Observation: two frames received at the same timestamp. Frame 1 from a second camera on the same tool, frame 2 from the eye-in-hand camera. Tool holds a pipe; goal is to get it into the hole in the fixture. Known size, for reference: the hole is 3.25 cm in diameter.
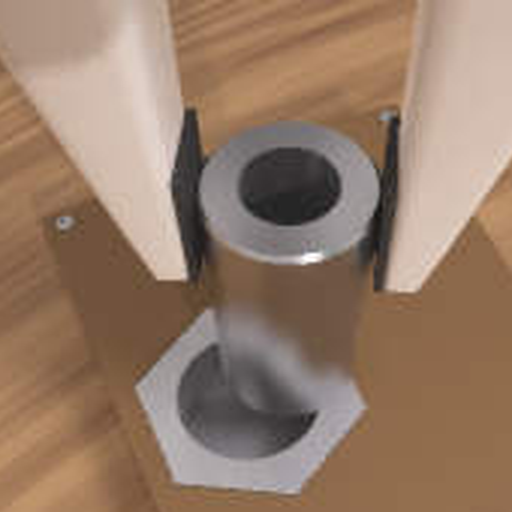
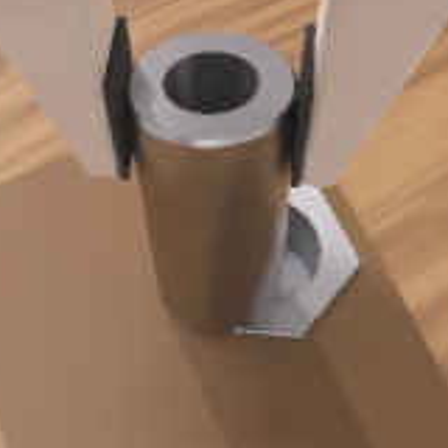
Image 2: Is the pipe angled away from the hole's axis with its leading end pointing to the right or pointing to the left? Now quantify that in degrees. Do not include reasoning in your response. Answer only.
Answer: Right, 1.1°

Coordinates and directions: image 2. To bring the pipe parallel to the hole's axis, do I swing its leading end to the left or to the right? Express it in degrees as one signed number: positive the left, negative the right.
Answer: +1.1

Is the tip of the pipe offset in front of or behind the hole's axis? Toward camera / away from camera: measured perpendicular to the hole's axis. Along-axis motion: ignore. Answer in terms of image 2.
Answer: In front

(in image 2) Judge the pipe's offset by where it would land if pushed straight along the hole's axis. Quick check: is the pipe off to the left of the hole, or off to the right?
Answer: It's off to the left.

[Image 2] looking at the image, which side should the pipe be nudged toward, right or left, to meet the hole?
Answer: right
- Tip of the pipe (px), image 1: (288, 357)
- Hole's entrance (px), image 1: (248, 394)
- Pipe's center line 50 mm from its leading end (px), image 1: (288, 237)
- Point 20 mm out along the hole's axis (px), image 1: (243, 350)
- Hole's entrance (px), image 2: (255, 248)
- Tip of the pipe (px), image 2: (219, 277)
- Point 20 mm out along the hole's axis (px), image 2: (258, 205)
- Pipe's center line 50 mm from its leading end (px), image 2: (213, 140)
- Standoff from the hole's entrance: 1.3 mm
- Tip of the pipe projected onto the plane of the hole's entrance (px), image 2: (219, 280)
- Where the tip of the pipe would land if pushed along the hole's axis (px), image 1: (288, 360)
